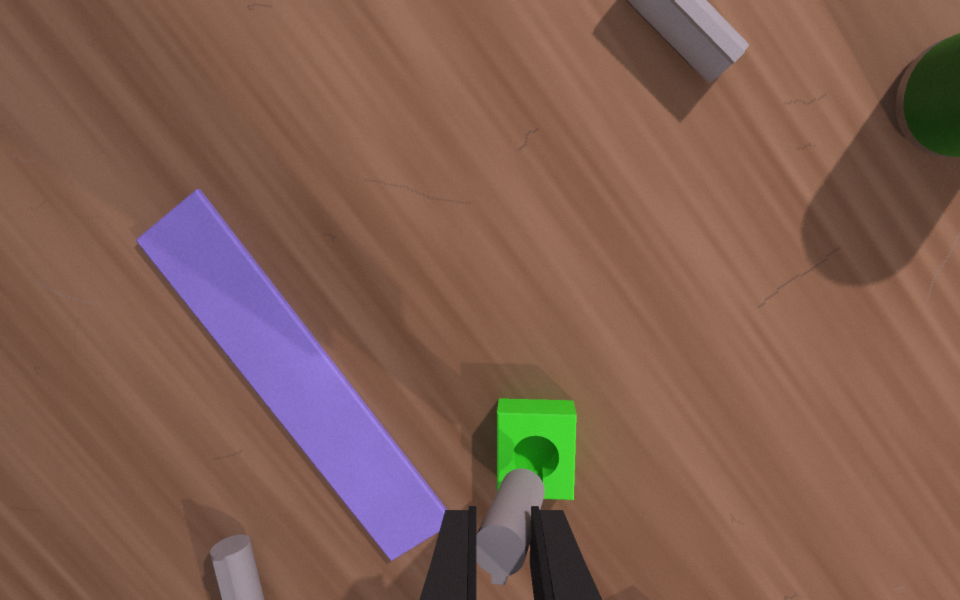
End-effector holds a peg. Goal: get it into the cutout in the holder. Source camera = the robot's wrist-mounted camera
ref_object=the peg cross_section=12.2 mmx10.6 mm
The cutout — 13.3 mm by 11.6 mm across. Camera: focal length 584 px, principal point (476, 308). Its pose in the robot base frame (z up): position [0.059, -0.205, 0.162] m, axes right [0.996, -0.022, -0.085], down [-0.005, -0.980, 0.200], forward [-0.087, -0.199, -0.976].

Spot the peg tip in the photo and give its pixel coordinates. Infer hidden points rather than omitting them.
(522, 489)
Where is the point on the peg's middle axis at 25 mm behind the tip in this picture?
(502, 542)
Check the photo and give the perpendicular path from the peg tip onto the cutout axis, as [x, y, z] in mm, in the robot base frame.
[3.2, 5.2, 0.0]
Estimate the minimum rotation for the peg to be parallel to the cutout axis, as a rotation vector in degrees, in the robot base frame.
[4, 9, 0]
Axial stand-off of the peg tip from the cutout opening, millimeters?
6.4 mm
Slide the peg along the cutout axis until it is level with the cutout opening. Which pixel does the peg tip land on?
(523, 476)
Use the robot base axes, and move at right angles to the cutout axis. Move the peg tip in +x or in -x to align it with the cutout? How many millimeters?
+x, 3.2 mm
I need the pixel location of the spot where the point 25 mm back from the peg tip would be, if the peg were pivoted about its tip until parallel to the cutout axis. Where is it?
(522, 552)
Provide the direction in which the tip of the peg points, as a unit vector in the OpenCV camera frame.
[0.24, -0.13, 0.96]
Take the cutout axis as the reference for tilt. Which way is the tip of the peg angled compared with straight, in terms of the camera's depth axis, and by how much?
Away from the camera, 4°
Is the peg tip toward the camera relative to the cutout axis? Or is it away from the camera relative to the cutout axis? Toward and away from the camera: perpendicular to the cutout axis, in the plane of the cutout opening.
away
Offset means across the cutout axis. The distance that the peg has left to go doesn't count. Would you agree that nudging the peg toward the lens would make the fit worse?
No
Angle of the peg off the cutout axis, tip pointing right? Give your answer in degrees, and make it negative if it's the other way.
9
